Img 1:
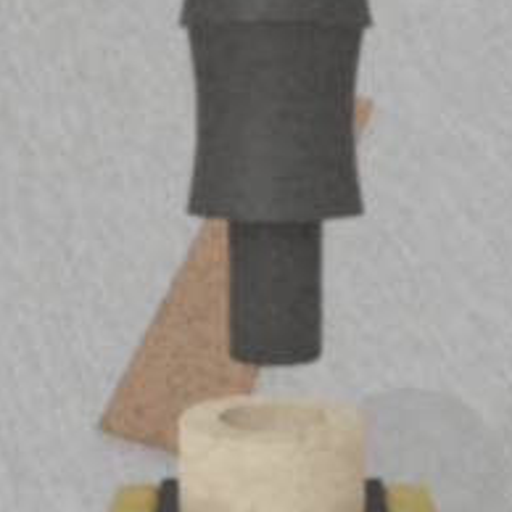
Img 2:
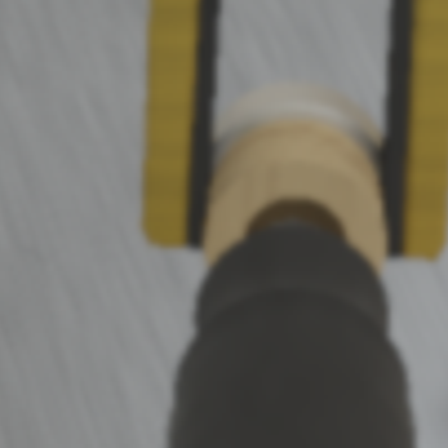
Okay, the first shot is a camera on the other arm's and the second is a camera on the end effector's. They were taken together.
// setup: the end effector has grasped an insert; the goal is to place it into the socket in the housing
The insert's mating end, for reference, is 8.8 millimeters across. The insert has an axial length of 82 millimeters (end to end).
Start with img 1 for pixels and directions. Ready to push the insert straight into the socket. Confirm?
Yes. It's lined up and straight, so guide it straight in.

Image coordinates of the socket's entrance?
(271, 416)

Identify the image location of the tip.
(275, 357)

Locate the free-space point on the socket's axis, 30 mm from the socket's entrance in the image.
(271, 92)

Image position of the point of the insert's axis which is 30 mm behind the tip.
(275, 32)

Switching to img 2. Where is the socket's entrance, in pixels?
(295, 247)

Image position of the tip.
(292, 265)

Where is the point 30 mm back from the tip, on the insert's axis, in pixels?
(291, 399)

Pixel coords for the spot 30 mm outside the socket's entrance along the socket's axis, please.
(295, 374)

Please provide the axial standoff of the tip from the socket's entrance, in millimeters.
5.6 mm

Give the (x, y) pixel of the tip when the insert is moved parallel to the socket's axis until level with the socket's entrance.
(292, 244)

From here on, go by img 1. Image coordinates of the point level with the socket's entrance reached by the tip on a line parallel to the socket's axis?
(275, 417)

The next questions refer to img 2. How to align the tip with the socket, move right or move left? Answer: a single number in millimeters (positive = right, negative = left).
0.3

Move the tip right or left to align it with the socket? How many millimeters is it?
right, 0.3 mm
